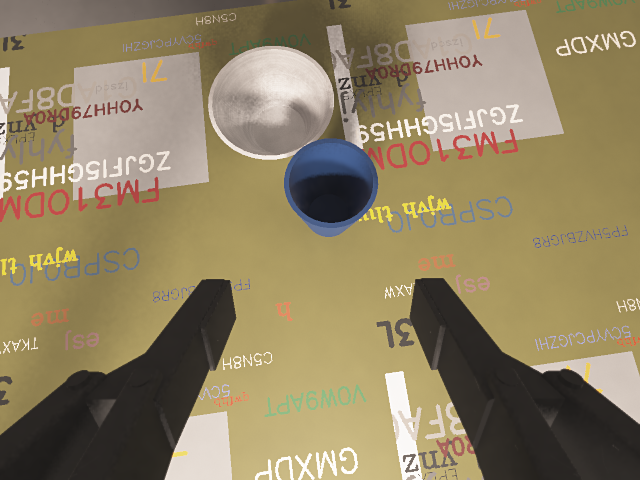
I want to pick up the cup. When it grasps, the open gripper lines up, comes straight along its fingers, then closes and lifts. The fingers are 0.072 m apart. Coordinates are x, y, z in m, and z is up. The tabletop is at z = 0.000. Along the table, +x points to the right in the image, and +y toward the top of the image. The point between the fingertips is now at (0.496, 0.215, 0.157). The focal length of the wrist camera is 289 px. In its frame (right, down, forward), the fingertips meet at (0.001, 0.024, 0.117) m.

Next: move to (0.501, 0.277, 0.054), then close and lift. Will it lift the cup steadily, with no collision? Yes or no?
Yes

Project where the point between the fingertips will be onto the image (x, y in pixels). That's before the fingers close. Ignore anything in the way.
(328, 214)

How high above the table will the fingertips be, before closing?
0.054 m

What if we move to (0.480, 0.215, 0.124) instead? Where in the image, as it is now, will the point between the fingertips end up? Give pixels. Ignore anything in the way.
(292, 296)

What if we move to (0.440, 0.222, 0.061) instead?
(246, 284)

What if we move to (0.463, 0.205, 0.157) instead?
(239, 325)

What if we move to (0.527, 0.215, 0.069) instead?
(366, 295)

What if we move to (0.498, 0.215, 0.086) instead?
(325, 295)

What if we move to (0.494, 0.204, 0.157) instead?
(318, 327)

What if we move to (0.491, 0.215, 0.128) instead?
(312, 297)

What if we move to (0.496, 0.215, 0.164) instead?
(322, 299)
